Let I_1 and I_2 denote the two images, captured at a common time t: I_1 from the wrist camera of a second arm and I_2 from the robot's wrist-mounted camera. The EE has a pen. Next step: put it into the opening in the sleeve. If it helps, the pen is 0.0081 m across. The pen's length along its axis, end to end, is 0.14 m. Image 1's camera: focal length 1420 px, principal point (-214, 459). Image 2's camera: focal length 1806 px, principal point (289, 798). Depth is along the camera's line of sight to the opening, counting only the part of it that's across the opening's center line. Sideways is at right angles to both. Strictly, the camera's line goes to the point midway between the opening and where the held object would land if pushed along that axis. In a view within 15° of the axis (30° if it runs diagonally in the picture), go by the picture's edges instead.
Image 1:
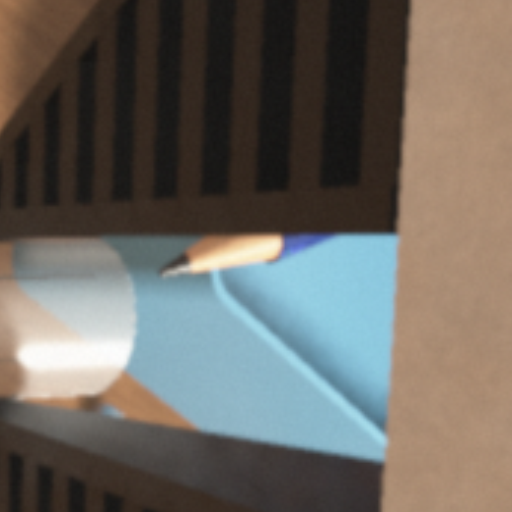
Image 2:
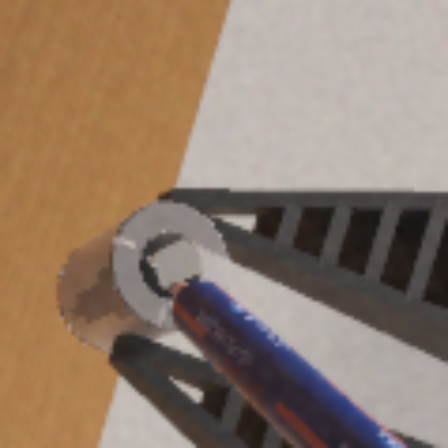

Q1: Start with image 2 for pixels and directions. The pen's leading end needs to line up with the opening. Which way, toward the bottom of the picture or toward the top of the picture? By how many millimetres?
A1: Up, 3 mm
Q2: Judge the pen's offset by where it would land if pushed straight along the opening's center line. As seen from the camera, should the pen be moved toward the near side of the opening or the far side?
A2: far
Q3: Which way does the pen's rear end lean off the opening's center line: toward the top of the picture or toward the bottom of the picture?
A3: Down
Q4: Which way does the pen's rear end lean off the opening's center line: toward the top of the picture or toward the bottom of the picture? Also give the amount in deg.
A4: Down, 18 deg
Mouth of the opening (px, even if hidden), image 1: (89, 316)
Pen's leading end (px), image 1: (160, 273)
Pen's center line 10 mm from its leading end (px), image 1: (230, 244)
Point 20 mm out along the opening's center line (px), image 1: (227, 311)
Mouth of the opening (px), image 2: (171, 265)
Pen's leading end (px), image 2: (173, 284)
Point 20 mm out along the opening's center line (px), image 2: (211, 245)
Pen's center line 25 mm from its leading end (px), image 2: (222, 330)
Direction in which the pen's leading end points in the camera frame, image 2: [-0.31, -0.47, 0.83]
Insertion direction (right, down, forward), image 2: [-0.34, -0.14, 0.93]
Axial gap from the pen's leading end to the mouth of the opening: 11 mm
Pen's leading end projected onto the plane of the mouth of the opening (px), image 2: (153, 294)
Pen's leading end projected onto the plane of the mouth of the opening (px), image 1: (84, 274)
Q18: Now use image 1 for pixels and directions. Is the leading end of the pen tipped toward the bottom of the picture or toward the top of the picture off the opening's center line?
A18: Down
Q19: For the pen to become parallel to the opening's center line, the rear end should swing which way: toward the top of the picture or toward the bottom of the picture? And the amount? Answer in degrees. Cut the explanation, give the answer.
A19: Down, 19 deg
